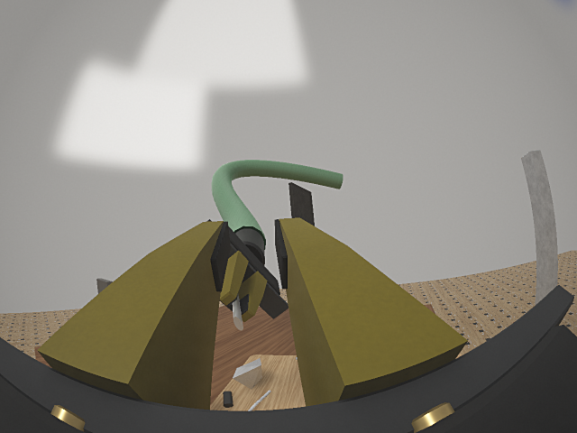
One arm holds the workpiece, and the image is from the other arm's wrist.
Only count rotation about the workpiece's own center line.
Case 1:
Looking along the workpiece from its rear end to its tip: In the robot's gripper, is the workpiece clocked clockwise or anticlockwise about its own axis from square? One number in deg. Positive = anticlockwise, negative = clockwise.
+19
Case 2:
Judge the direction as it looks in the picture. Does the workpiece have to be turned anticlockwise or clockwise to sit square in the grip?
anticlockwise
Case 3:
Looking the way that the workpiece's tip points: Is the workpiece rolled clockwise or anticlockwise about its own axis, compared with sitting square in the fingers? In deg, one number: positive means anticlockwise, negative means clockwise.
+19
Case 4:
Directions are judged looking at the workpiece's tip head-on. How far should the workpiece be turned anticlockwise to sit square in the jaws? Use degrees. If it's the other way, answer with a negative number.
+19
